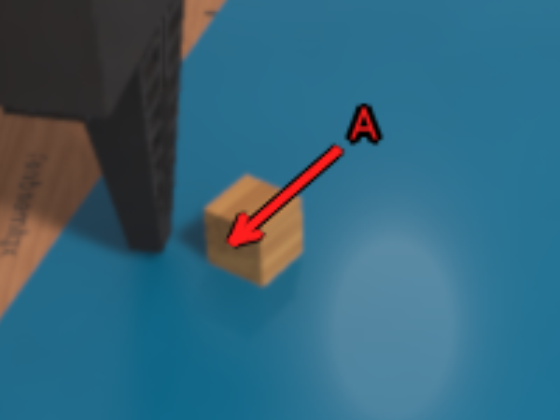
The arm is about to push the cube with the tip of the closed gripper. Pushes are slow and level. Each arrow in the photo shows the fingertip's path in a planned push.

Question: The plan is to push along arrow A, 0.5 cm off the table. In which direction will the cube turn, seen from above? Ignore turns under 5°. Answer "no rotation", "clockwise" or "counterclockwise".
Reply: counterclockwise
